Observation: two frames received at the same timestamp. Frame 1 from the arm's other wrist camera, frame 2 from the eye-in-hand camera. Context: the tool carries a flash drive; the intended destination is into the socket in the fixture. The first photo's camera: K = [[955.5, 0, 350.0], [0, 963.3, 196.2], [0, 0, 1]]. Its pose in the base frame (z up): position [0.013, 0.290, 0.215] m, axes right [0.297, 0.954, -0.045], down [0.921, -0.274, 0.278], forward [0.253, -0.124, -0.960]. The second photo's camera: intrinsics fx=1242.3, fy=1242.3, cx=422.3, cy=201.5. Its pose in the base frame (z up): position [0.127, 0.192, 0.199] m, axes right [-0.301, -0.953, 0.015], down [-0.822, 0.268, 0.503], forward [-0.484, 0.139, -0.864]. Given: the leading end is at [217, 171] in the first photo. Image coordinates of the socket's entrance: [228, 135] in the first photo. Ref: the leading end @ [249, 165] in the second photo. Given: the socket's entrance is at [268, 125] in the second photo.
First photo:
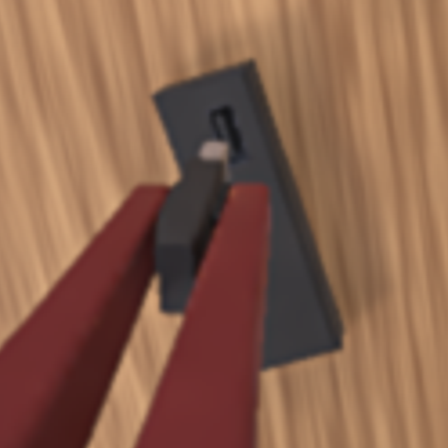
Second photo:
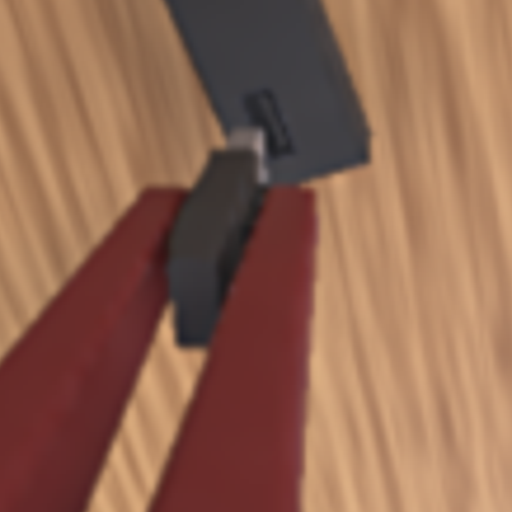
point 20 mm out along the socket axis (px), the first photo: [211, 158]
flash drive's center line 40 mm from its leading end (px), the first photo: [181, 264]
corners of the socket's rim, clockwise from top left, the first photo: [207, 111], [229, 104], [248, 159], [227, 166]
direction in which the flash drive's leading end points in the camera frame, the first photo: [0.01, -0.39, 0.92]
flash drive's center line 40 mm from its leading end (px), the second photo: [202, 284]
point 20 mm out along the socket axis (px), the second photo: [256, 184]
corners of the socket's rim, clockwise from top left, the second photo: [240, 97], [269, 88], [295, 152], [267, 161]
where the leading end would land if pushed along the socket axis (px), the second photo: [261, 110]
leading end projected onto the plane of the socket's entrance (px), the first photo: [233, 148]

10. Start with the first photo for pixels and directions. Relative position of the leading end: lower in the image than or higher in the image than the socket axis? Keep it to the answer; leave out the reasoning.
lower

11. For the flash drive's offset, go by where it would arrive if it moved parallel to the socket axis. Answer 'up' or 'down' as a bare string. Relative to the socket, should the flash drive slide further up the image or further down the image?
up

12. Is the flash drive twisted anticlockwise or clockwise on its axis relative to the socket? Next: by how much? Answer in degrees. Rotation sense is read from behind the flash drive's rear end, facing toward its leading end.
clockwise, 18°

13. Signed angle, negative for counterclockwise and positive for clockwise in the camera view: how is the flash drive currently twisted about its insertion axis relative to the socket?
18°

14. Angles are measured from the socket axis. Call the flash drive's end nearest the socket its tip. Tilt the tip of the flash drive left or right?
Right

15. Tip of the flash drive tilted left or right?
Left

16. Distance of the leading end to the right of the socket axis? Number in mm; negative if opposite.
1

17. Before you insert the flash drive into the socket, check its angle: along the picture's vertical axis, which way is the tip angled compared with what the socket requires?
Up

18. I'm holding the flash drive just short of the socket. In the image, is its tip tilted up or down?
Up

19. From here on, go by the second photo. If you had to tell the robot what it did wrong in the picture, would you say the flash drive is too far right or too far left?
I'd say it's too far left.

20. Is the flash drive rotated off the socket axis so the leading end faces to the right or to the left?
right

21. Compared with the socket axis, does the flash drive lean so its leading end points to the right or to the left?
right
